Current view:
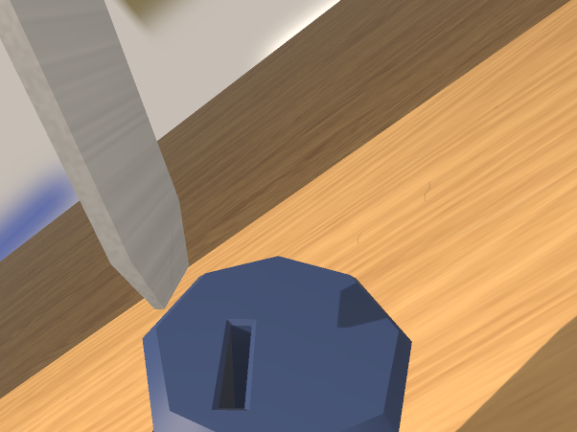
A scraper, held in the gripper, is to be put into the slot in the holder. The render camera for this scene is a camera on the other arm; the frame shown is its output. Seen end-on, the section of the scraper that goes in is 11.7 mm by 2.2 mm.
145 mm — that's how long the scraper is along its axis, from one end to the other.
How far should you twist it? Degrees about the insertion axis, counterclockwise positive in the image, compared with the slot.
+9
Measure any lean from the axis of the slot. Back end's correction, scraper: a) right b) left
a
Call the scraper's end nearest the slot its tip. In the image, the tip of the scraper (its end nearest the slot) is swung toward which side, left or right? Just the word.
right
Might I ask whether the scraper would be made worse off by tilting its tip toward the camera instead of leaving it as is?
Yes
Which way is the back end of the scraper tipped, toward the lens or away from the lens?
Away from the lens
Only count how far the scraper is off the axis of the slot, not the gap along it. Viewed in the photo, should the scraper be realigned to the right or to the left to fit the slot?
Right
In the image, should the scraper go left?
No
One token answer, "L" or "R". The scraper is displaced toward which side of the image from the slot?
L
